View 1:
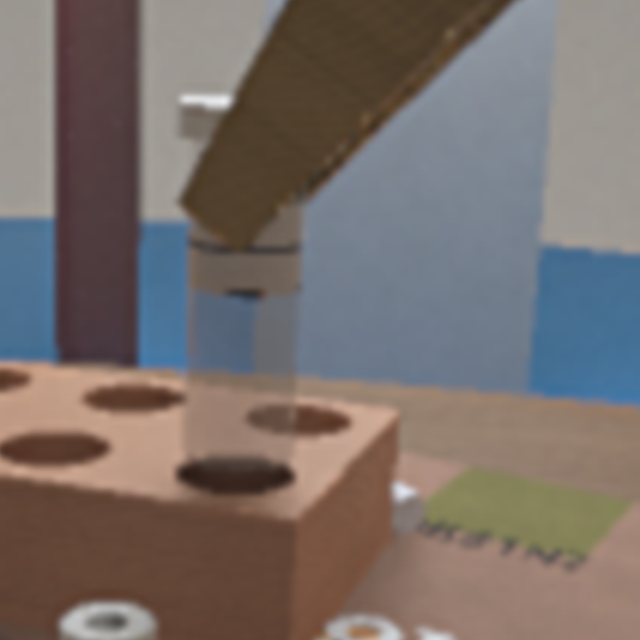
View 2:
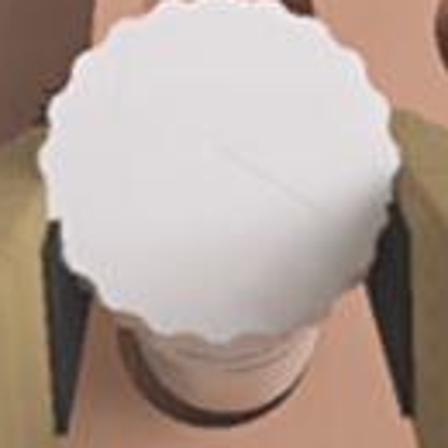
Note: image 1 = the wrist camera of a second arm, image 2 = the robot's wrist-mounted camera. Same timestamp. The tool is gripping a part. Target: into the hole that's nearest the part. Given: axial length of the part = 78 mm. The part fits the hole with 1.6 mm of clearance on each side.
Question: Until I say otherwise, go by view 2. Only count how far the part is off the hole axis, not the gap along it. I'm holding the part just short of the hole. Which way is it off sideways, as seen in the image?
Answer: Right.

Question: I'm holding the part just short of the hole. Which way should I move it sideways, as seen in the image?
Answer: Left.
